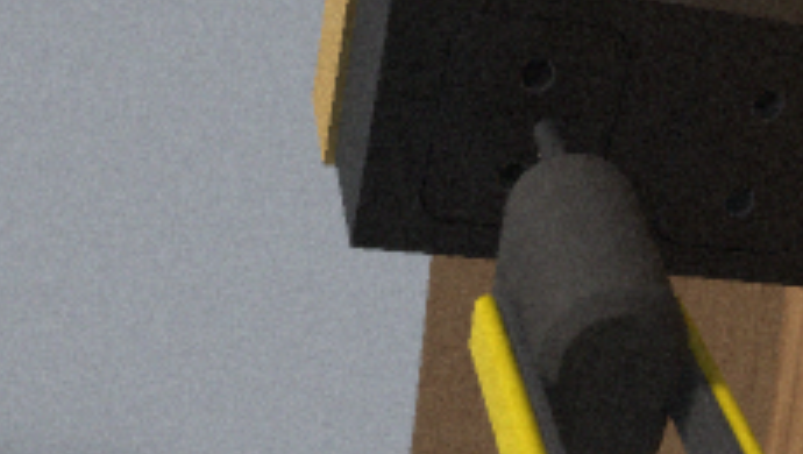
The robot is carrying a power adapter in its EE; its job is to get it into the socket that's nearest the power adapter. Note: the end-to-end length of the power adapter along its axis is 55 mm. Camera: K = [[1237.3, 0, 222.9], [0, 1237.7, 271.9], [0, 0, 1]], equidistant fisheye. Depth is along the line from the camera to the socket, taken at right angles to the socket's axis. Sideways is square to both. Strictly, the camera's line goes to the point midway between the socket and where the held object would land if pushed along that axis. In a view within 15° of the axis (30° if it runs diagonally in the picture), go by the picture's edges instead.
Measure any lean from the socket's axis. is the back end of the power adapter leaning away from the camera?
yes
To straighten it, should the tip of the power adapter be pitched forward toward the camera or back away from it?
The tip should be pitched back away from the camera.
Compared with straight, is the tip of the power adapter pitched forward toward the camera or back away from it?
The tip is pitched forward toward the camera.
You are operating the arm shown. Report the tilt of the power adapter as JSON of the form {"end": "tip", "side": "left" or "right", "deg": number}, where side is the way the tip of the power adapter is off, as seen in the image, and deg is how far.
{"end": "tip", "side": "right", "deg": 4}
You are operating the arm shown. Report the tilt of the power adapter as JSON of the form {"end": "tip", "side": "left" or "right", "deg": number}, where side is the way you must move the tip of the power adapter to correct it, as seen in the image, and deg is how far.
{"end": "tip", "side": "left", "deg": 4}
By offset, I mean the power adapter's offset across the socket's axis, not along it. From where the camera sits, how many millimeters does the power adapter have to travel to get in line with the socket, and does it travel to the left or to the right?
2 mm, to the right
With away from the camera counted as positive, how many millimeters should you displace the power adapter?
-3 mm
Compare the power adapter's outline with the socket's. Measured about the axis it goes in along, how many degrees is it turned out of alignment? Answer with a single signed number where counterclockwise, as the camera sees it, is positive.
+5 degrees
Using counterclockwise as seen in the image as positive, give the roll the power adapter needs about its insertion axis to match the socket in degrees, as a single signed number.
-5
